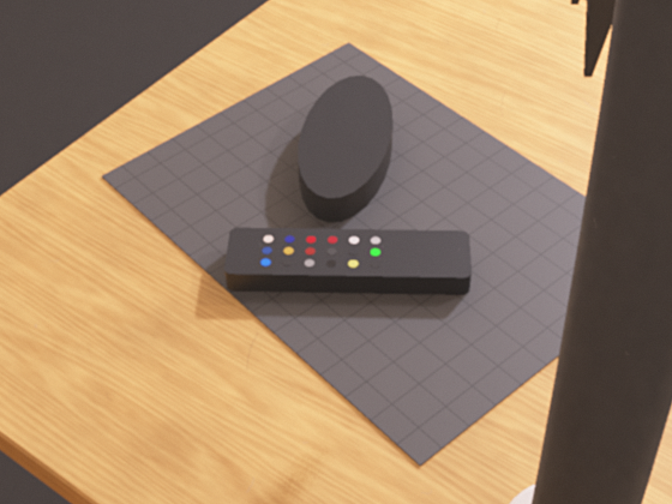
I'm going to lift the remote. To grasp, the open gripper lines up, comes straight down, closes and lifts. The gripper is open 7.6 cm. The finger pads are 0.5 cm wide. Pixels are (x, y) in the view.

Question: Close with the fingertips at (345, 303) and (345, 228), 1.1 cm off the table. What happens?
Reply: It's held firmly, and lifts cleanly.
